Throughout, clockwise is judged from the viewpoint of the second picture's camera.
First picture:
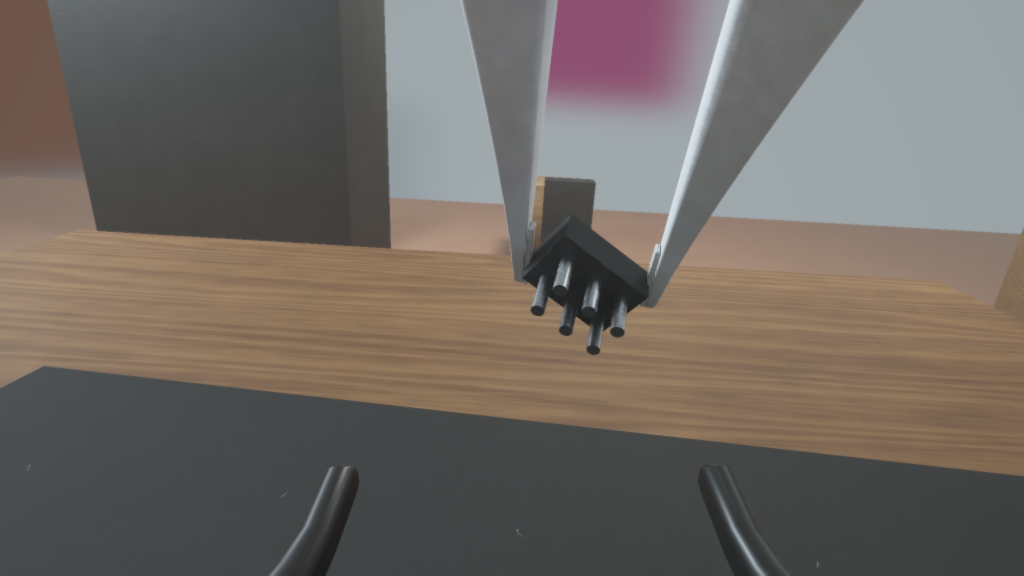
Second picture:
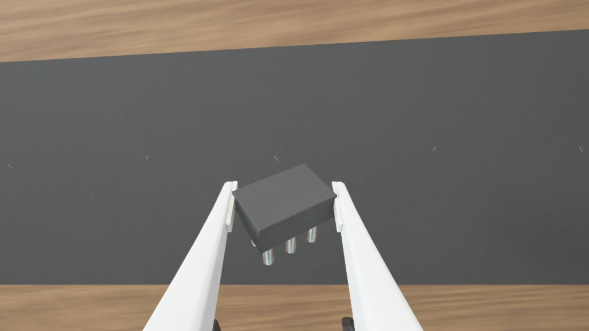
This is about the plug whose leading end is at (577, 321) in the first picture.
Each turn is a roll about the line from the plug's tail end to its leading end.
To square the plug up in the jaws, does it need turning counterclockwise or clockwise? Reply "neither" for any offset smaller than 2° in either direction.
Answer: clockwise

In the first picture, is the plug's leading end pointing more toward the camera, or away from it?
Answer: toward

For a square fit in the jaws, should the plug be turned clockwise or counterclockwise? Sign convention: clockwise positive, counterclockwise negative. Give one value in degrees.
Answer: 31
